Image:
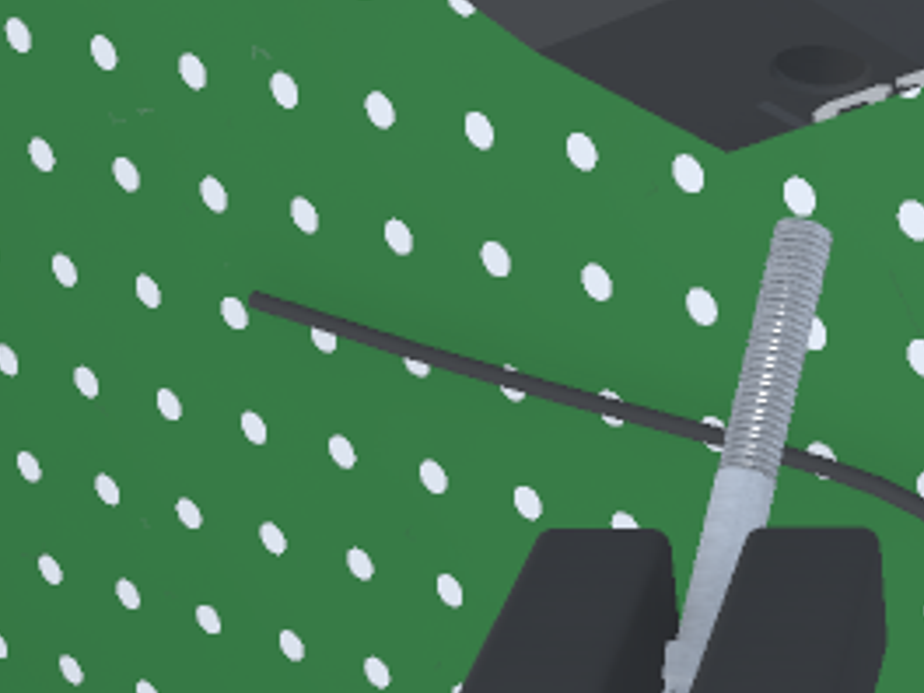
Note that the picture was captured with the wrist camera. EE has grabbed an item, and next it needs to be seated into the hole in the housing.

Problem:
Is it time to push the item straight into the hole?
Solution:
Not yet. Tilt the item's back end 10° to the right, pivoting on its leading end. Move the item 15.0 mm nearer to the camera. Then push it straight in.
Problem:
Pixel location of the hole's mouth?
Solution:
[820, 70]
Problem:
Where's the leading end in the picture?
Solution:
[804, 231]
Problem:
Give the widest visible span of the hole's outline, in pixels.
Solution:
91 px
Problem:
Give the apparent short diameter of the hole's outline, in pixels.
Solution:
42 px
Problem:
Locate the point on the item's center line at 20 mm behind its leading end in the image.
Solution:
[719, 593]
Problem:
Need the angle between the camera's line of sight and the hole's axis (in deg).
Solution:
63°
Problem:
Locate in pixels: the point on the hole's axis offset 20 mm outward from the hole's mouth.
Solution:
[804, 474]
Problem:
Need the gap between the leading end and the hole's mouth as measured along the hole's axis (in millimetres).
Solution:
1.3 mm
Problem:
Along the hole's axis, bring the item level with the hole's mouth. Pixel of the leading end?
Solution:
[805, 208]
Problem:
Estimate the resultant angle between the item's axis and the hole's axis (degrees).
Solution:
10°
